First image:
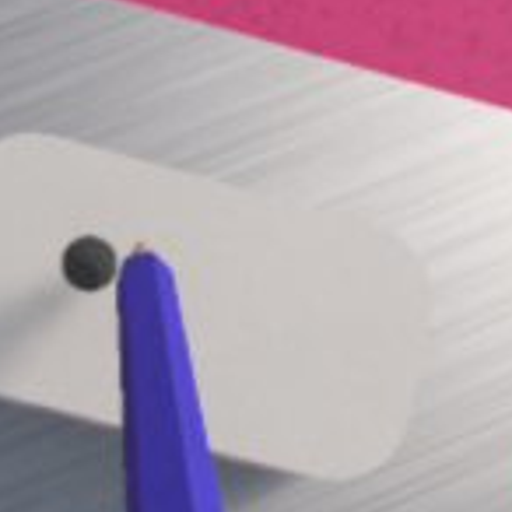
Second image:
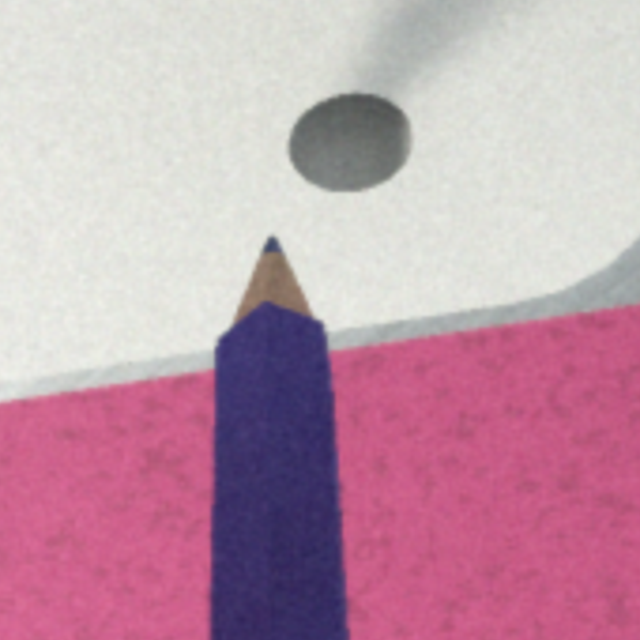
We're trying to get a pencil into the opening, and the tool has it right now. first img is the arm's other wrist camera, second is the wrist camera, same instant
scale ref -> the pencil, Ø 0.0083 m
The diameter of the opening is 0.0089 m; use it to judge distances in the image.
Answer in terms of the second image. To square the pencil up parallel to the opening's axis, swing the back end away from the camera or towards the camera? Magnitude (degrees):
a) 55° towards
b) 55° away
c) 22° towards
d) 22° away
d
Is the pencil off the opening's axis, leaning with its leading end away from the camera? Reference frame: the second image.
yes
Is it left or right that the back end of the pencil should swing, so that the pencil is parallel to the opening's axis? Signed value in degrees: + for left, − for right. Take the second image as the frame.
-1
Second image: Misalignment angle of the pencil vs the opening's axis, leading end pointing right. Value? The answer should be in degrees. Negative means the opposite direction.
+1
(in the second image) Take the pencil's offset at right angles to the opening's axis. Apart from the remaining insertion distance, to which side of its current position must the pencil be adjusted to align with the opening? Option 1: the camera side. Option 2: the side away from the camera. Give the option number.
1
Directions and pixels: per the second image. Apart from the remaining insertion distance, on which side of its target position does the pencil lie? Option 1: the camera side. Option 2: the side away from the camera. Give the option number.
2
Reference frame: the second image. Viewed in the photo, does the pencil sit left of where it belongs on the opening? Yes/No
Yes
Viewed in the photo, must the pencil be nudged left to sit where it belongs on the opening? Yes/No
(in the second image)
No
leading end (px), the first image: (139, 244)
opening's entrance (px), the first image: (89, 263)
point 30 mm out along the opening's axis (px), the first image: (113, 237)
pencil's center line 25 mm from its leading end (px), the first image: (145, 288)
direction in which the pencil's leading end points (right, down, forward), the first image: [0.00, -0.24, 0.97]
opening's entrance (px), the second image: (350, 144)
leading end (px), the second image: (272, 240)
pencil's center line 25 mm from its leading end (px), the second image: (275, 396)
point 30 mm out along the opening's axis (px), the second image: (386, 476)
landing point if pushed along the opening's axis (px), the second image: (269, 206)
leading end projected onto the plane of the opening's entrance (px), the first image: (136, 246)
